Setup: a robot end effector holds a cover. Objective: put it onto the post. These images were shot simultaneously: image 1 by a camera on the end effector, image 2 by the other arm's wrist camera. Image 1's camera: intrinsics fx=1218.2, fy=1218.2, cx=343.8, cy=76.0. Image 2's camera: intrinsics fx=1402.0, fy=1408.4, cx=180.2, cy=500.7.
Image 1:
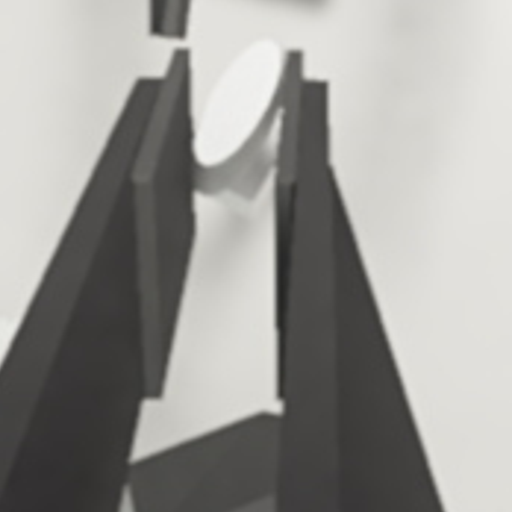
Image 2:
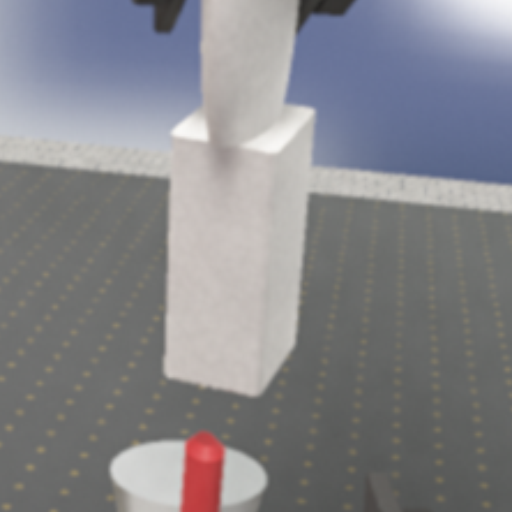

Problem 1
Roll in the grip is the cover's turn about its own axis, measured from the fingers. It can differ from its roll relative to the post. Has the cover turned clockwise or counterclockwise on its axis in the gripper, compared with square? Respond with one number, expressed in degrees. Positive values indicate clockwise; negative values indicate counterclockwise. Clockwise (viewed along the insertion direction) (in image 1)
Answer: 28

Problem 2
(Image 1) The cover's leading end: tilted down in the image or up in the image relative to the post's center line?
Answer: Down

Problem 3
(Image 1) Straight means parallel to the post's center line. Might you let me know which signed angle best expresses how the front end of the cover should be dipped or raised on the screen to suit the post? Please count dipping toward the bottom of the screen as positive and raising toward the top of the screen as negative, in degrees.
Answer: -9°

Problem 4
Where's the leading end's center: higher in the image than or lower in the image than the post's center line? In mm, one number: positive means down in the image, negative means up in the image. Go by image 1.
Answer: 1

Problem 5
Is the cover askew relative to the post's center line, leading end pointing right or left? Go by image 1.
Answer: Left

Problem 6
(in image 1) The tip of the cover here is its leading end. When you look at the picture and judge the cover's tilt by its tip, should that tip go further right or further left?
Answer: The tip should go further right.

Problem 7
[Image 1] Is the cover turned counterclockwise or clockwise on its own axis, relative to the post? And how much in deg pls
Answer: 28° clockwise
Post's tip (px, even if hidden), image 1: (260, 160)
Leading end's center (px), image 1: (242, 165)
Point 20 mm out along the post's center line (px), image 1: (252, 163)
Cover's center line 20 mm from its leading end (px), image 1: (241, 143)
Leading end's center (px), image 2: (231, 360)
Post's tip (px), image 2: (205, 439)
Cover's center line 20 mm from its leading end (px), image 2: (242, 162)
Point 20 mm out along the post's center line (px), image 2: (221, 240)
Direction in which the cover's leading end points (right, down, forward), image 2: [-0.03, 0.82, 0.58]
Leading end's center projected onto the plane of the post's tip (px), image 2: (224, 437)
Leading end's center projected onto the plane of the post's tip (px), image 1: (246, 163)
